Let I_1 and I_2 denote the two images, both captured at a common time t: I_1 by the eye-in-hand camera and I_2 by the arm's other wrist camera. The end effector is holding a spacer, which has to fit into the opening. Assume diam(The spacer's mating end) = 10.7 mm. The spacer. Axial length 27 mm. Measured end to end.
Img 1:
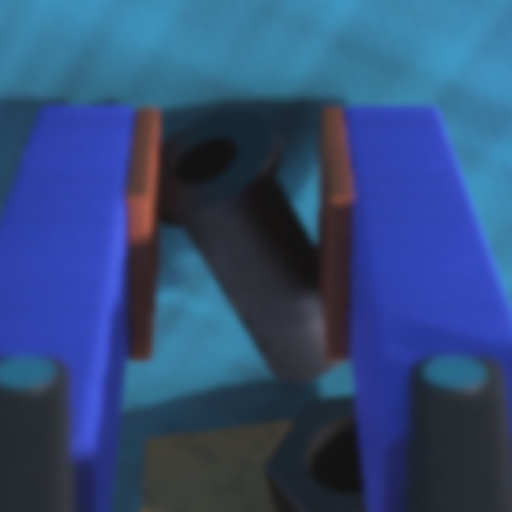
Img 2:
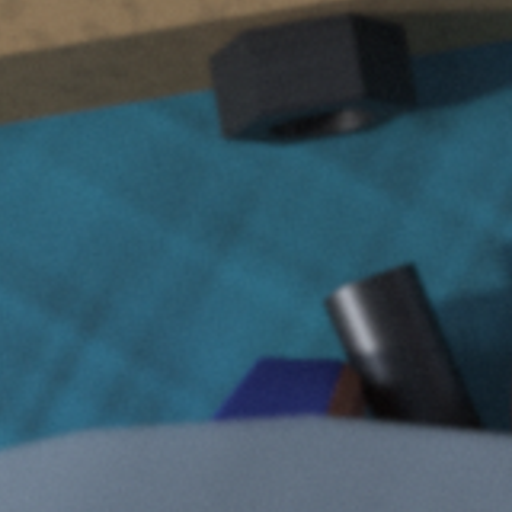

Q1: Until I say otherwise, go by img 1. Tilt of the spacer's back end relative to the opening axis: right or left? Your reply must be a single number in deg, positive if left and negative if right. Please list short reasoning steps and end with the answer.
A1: Tip at (312, 343)
20 mm back along its center line: (234, 210)
If it were straight, that would be at (278, 201)
The difference has a component of 44.9 px left
At about 10.1 px/mm, that's 44.9 / 10.1 = 4.4 mm
Its back end leans asin(4.4 / 20) = 13° that way, so its tip points right
=> 13
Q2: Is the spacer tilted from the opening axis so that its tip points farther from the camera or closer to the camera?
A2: closer
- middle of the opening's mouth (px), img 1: (357, 452)
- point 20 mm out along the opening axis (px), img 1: (328, 325)
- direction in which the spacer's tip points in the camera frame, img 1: [0.41, 0.72, 0.56]
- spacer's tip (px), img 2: (368, 282)
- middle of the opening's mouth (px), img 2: (320, 124)
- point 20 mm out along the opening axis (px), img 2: (352, 308)
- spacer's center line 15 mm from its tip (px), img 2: (423, 411)
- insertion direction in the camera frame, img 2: [-0.17, -0.98, 0.02]
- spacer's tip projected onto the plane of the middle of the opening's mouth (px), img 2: (340, 121)
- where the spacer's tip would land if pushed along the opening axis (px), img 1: (338, 453)
